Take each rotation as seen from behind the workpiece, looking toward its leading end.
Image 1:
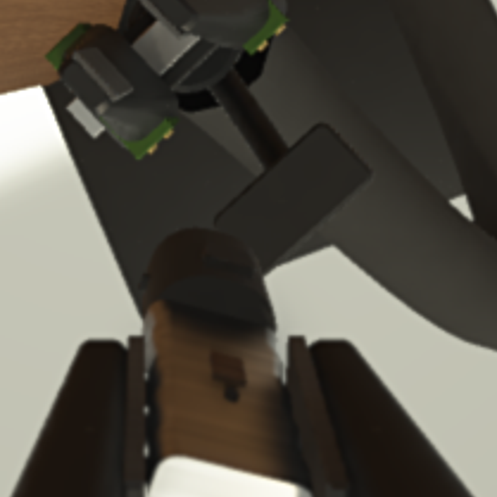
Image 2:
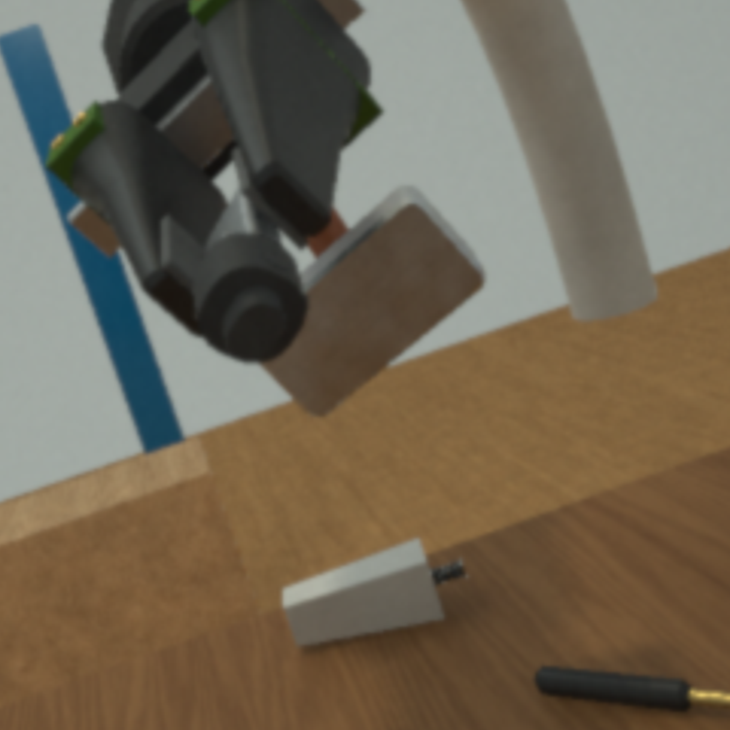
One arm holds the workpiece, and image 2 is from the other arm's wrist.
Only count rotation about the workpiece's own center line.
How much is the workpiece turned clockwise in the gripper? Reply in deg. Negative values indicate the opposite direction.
17
